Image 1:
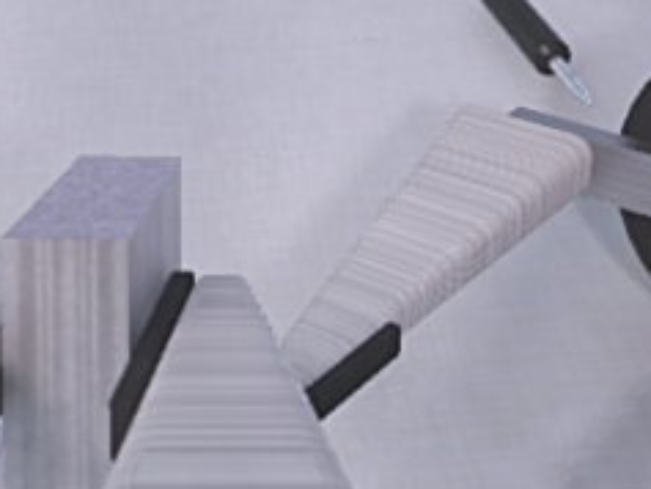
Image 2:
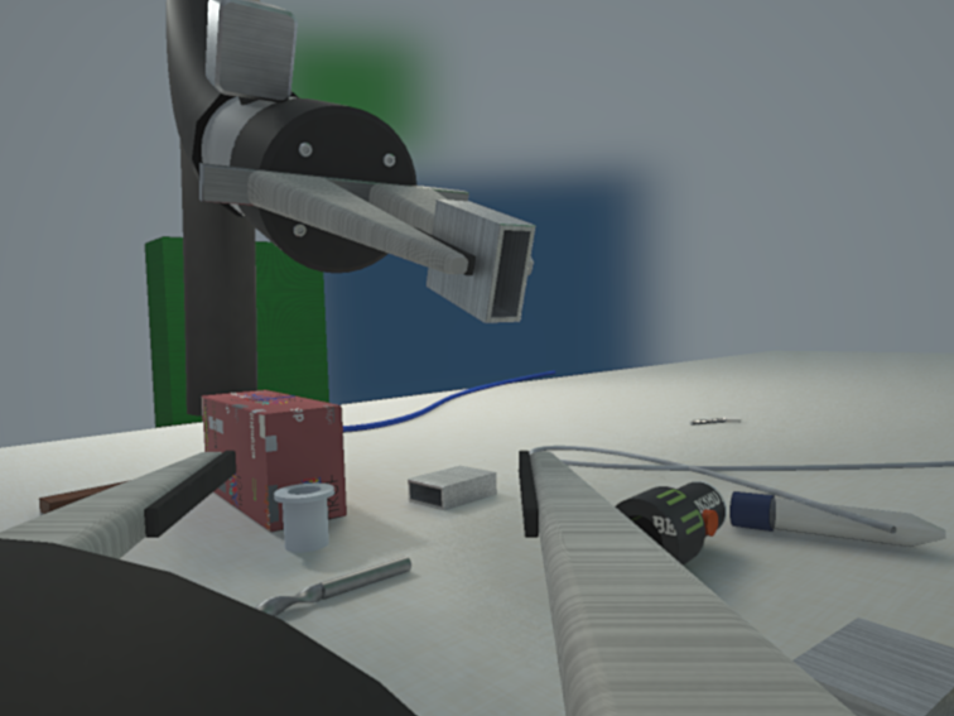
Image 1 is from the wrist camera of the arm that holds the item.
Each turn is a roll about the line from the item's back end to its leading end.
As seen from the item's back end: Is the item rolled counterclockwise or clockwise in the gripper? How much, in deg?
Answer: Clockwise, 1 deg
